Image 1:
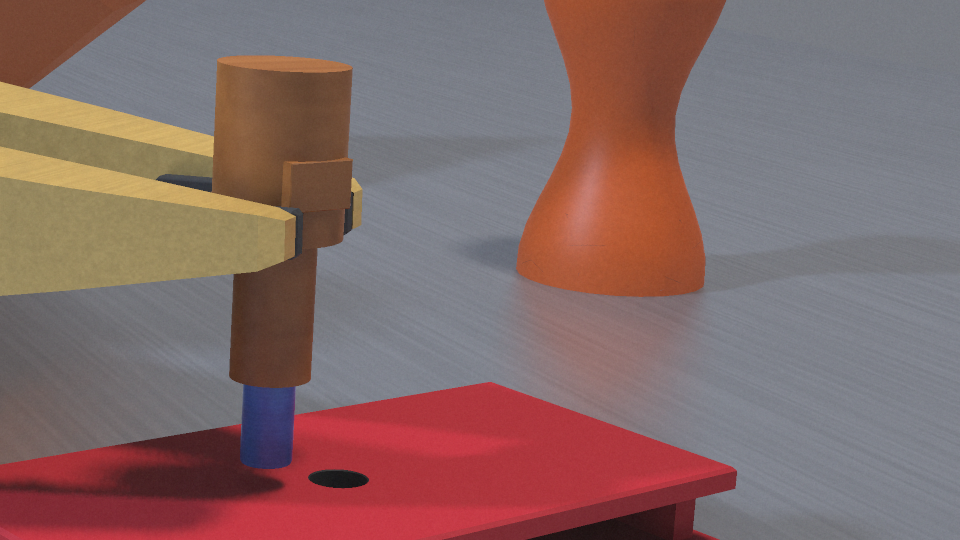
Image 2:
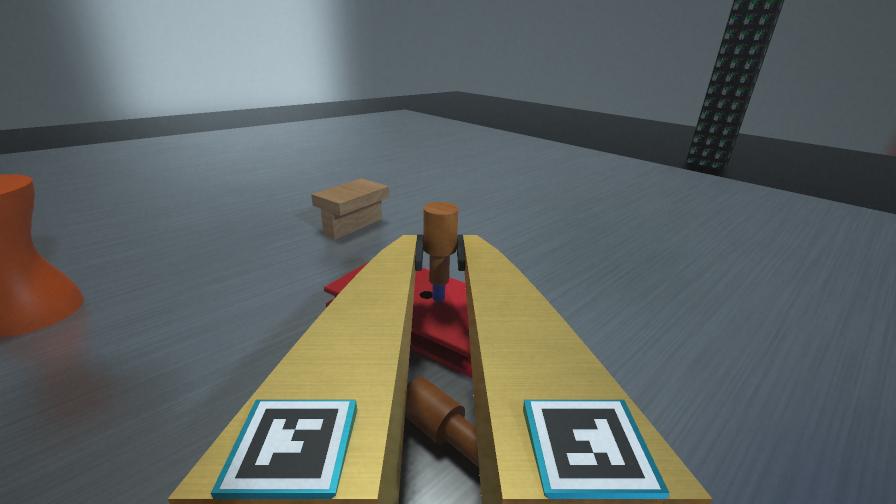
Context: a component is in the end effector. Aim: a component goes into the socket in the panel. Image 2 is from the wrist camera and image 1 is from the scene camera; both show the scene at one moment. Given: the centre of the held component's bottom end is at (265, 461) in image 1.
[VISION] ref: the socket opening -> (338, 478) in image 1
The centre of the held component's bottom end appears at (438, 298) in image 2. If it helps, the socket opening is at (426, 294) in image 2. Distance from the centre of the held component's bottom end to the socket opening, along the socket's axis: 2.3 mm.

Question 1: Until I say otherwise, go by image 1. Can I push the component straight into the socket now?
Not yet. Move the component 7.0 mm to the right and 2.7 mm away from the viewer. Then push it straight in.
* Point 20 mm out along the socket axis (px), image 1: (349, 277)
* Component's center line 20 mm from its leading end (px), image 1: (275, 256)
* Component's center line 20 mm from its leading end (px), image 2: (439, 253)
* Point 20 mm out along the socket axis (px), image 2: (427, 251)
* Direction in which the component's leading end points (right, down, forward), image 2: [-0.02, 0.89, 0.46]
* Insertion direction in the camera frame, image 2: [-0.02, 0.89, 0.46]
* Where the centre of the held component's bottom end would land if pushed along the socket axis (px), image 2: (438, 303)
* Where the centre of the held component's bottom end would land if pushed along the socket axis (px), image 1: (264, 484)
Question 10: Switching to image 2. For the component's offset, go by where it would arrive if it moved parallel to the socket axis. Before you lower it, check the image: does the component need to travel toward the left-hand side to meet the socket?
Yes
